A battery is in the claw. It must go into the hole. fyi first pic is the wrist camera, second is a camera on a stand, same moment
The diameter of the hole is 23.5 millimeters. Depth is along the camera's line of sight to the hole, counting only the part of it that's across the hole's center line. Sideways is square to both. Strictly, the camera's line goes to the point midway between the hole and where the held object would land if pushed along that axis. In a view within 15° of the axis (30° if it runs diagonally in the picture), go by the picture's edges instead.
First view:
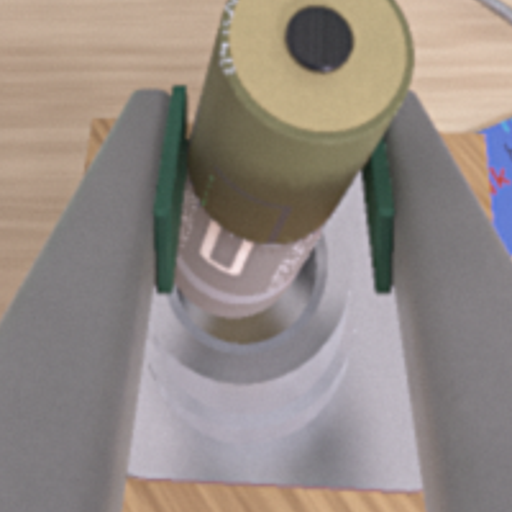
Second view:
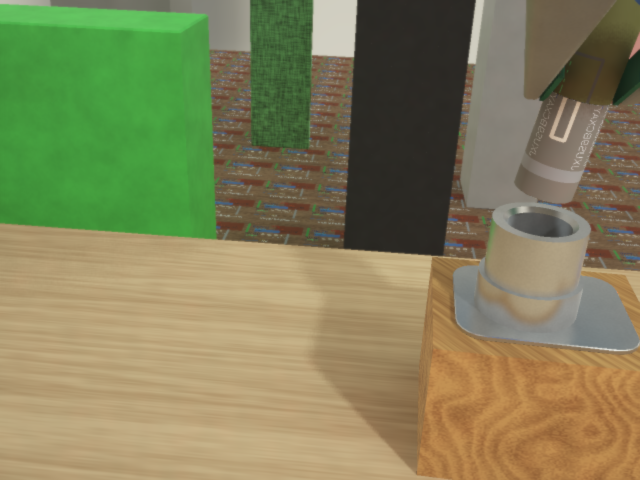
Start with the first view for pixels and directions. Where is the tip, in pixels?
(232, 242)
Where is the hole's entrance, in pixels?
(244, 260)
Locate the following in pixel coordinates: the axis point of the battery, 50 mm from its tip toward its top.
(286, 115)
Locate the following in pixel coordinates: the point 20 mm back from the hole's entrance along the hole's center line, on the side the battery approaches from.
(242, 218)
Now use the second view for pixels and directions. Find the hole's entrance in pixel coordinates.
(540, 221)
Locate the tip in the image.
(542, 190)
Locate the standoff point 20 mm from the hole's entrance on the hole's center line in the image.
(550, 170)
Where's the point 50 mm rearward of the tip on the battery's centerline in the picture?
(594, 52)
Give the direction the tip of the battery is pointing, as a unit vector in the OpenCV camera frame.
[-0.19, 0.86, 0.47]
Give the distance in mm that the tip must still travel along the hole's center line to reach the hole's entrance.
12.3 mm
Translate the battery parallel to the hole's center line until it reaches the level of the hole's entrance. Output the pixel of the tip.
(536, 221)
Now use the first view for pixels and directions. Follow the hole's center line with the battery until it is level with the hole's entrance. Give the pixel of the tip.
(234, 266)
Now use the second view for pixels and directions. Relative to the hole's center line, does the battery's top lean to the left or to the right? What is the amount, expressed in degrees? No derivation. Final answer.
Right, 9.0 degrees
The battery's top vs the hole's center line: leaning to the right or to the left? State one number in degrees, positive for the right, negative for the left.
9.0
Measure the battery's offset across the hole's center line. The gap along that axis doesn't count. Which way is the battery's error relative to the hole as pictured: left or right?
Left
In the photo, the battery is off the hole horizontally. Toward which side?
The left side
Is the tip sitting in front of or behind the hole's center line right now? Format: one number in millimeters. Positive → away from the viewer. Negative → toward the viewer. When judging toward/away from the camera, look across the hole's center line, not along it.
-1.4
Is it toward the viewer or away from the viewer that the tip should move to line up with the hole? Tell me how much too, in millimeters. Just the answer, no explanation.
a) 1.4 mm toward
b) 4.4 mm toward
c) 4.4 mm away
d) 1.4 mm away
d
